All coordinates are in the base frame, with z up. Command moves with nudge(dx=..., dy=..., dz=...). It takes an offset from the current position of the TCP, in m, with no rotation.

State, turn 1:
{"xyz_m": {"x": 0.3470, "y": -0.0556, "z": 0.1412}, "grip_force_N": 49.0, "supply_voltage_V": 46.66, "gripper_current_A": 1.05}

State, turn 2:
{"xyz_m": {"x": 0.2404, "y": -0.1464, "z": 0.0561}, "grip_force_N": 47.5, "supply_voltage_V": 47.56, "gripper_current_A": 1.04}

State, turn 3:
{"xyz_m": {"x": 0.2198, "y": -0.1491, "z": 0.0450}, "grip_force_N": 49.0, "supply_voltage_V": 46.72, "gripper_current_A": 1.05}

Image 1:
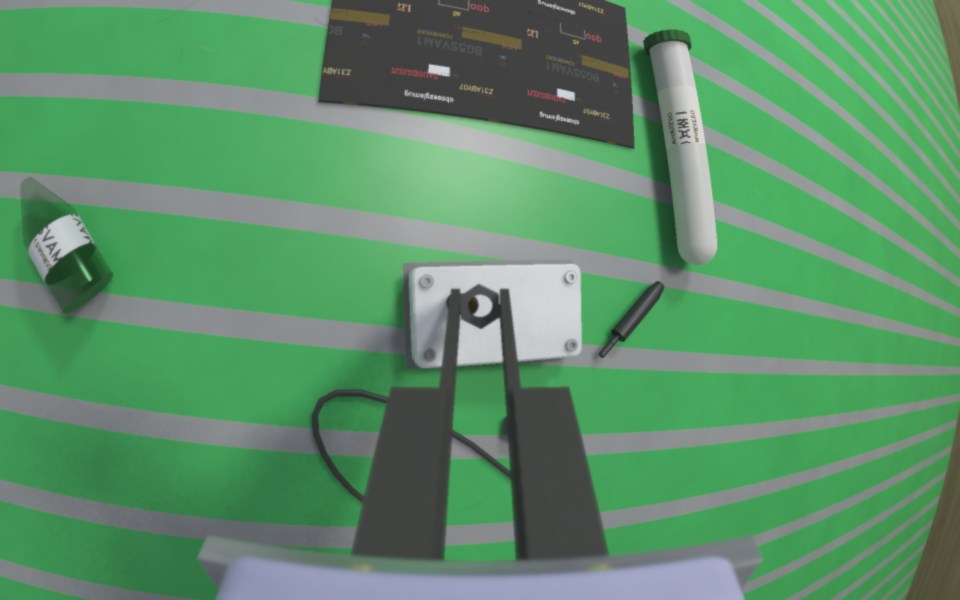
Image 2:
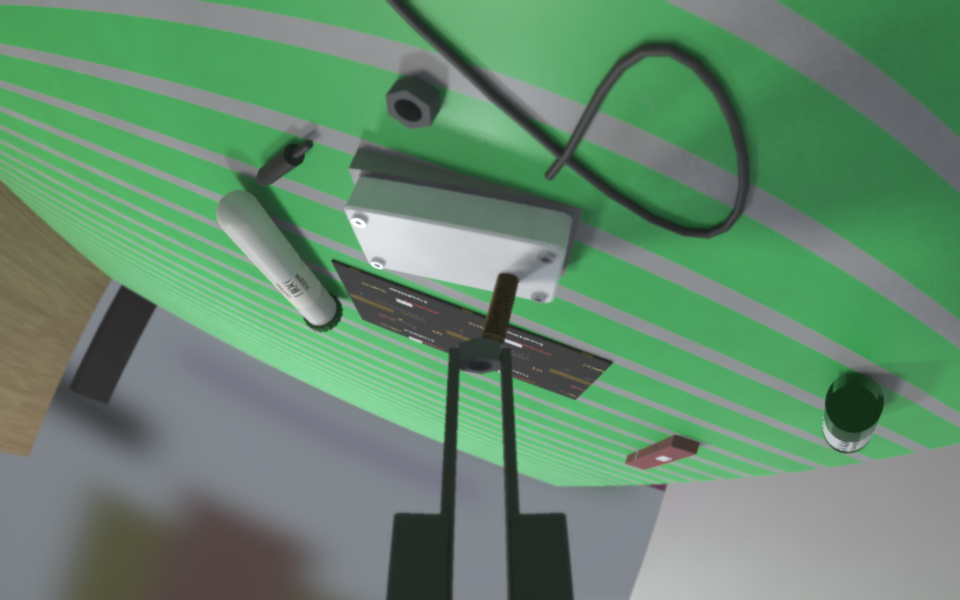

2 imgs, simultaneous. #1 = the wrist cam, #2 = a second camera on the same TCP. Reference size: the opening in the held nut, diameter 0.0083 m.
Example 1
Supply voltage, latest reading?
46.72 V
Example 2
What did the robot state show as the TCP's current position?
{"x": 0.2198, "y": -0.1491, "z": 0.0450}
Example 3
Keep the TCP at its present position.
nudge(dx=0.0000, dy=0.0000, dz=0.0000)
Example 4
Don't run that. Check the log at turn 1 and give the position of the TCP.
{"x": 0.3470, "y": -0.0556, "z": 0.1412}
